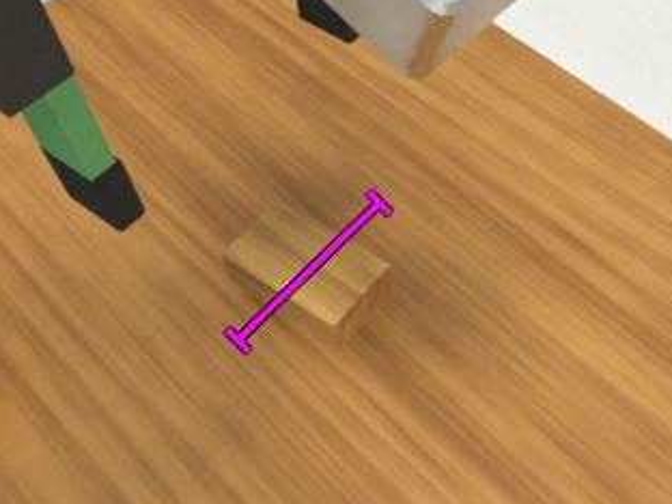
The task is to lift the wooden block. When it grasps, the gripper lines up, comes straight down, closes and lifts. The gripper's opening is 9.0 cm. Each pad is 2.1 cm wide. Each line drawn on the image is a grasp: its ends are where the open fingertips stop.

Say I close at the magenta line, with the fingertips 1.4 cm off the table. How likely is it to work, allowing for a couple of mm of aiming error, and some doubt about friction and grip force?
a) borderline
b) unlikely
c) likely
c
